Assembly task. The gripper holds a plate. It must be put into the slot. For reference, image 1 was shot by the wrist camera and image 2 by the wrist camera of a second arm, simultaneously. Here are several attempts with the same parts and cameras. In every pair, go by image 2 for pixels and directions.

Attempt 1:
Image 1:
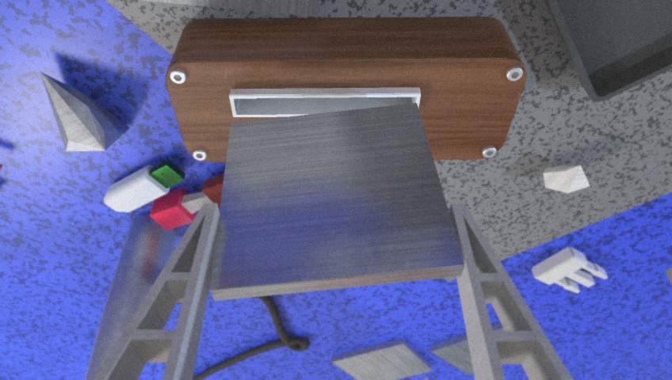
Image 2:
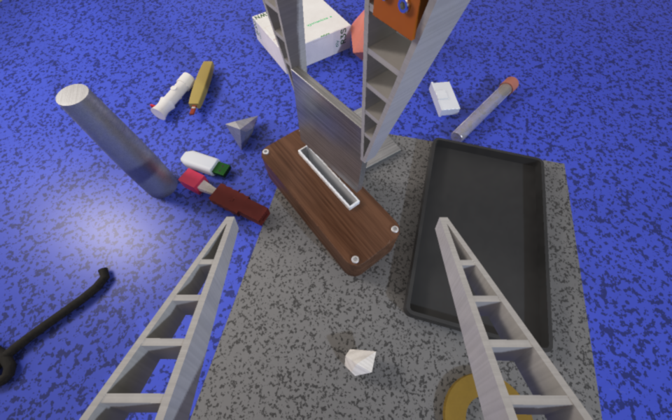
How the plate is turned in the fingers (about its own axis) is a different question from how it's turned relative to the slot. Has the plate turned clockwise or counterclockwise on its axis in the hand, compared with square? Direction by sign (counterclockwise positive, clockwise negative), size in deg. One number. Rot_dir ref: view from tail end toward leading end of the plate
4.9

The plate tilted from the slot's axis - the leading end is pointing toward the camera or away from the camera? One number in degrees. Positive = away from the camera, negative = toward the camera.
2.3
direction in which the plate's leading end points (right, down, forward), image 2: [-0.02, 0.42, 0.91]
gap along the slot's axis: 11.0 mm

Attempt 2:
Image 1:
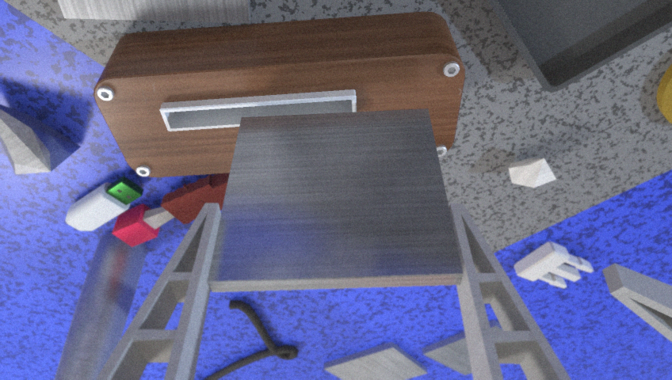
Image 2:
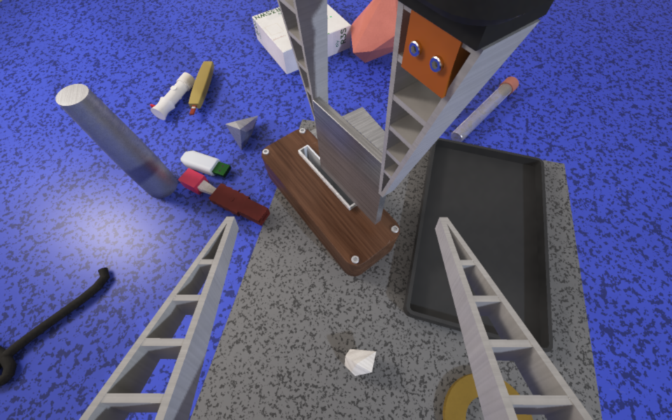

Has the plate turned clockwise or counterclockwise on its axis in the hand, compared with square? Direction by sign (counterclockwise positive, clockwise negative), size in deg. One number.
3.6

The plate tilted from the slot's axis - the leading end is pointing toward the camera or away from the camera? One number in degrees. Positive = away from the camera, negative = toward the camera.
-1.7
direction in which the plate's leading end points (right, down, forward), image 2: [0.03, 0.48, 0.87]
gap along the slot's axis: 5.7 mm

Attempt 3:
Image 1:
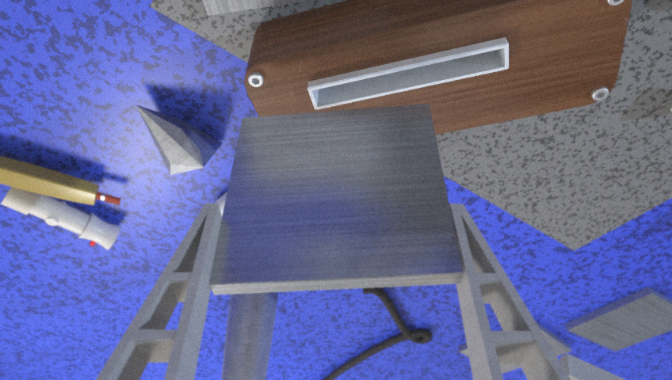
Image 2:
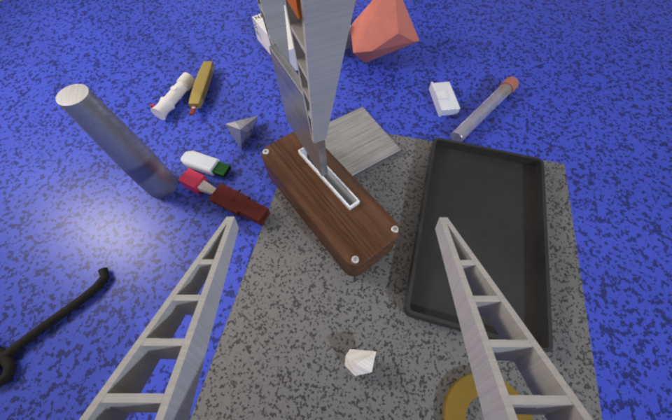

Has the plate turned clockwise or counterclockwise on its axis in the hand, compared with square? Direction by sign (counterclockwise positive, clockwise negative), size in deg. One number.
5.9

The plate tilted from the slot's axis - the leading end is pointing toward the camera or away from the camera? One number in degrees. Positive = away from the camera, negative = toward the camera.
0.1
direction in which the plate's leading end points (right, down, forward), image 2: [0.03, 0.45, 0.89]
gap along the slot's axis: 10.6 mm
